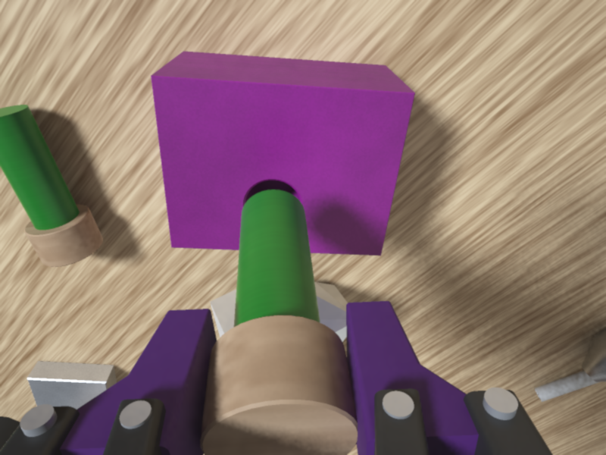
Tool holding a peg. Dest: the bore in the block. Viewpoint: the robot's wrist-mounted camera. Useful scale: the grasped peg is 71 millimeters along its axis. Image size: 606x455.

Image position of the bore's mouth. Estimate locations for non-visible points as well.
(273, 206)

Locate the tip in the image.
(273, 216)

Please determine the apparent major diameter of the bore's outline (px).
55 px

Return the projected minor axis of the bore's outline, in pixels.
48 px

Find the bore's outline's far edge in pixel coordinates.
(271, 229)

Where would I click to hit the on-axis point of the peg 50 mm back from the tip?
(278, 349)

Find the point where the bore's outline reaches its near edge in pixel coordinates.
(274, 181)

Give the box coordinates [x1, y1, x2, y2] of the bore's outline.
[245, 181, 300, 229]

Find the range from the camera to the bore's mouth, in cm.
15.9 cm

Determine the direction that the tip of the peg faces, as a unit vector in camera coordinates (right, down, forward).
[-0.08, -0.61, 0.79]

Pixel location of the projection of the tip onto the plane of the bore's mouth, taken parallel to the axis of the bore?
(275, 180)

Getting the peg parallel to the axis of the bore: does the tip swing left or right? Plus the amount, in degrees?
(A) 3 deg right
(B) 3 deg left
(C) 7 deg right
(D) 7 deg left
A

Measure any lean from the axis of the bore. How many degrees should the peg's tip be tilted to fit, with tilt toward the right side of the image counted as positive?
3°

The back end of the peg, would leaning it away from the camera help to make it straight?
No

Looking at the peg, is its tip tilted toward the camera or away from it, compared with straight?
toward

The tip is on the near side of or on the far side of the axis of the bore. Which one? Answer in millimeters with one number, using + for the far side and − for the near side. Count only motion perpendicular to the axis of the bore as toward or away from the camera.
-10.9
